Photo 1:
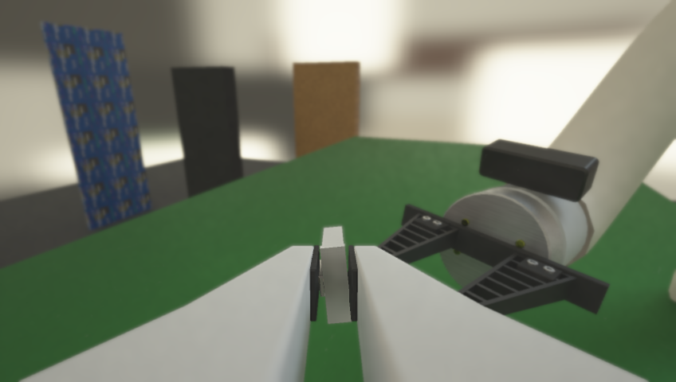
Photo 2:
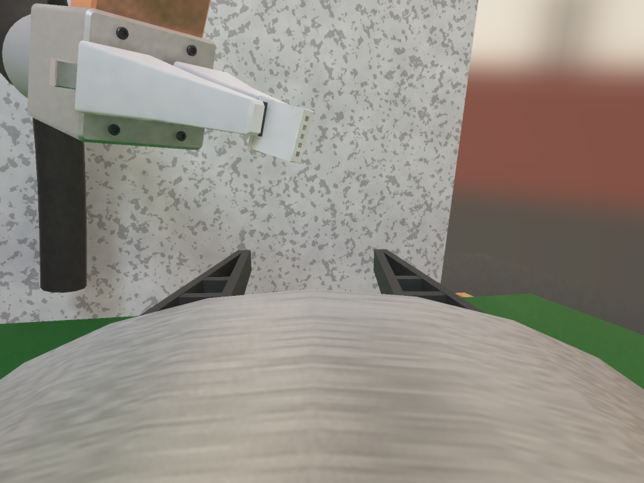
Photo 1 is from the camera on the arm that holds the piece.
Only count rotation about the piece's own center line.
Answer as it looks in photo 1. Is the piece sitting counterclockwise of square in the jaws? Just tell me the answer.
Yes

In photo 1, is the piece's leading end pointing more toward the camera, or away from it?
Away

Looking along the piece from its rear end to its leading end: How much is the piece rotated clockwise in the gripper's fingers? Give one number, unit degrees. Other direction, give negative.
-5.6
